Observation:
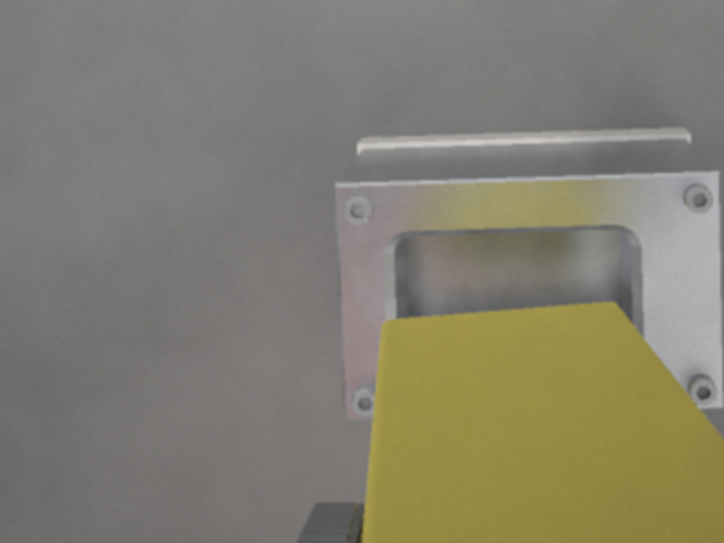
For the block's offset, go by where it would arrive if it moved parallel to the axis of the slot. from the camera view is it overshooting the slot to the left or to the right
to the left
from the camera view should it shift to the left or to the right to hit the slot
to the right
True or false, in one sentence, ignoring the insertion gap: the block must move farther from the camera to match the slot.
False, it must not move farther from the camera.
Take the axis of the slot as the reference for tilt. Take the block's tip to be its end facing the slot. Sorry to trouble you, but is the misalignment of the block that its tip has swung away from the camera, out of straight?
Yes
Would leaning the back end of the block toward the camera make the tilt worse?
Yes
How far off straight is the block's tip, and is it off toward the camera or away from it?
6°, away from the camera
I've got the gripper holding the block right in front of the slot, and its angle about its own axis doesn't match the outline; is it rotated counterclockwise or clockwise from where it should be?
It's rotated 2° clockwise from where it should be.
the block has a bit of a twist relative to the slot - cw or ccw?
cw
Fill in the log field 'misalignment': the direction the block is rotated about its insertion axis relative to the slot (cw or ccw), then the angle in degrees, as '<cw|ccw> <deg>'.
cw 2
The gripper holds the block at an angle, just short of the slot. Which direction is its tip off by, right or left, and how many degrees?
Left, 9 degrees
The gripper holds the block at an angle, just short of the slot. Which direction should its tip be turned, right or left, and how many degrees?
Right, 9 degrees
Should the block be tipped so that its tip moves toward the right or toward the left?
Its tip should move toward the right.
